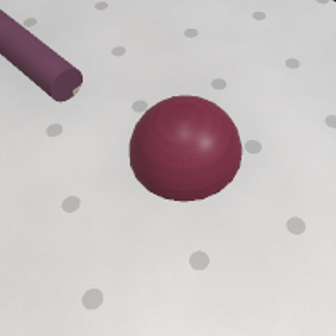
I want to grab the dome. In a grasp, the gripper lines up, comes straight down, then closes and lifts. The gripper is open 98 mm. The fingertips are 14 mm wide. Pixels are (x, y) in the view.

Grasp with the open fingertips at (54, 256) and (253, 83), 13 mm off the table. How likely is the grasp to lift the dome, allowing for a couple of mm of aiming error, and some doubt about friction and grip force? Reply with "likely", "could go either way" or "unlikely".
could go either way
